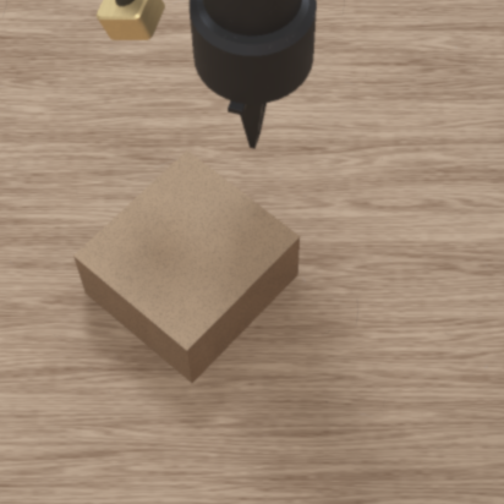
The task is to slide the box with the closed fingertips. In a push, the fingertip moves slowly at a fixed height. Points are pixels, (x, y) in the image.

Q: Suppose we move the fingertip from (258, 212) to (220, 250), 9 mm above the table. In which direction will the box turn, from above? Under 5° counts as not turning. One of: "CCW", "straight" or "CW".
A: straight
